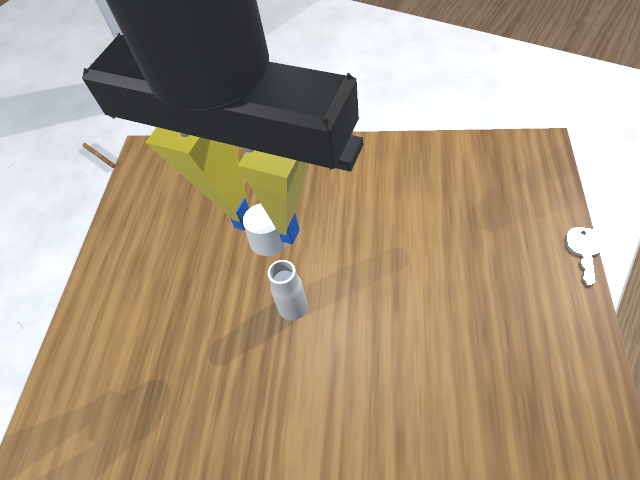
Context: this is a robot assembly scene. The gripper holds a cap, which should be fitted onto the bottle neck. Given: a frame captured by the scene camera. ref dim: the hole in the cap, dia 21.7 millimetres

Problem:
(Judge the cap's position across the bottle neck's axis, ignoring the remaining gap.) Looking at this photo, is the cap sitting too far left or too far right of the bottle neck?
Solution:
It's sitting too far left.
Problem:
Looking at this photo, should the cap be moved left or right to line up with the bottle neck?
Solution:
It should be moved right.
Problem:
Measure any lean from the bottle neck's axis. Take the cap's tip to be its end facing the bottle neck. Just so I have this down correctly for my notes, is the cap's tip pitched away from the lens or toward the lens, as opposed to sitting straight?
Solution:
Toward
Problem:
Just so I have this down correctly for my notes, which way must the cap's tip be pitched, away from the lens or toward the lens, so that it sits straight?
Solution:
Away
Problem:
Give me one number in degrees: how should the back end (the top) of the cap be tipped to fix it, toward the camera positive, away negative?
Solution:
+4°
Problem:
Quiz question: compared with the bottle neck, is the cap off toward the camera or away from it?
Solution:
Toward it
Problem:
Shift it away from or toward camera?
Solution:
Away
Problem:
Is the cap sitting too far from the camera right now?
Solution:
No
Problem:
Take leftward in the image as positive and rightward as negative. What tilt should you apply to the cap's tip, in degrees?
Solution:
-3°
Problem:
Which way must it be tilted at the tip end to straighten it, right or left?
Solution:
right
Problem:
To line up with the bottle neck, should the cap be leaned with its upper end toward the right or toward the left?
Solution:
Its upper end should be leaned toward the left.
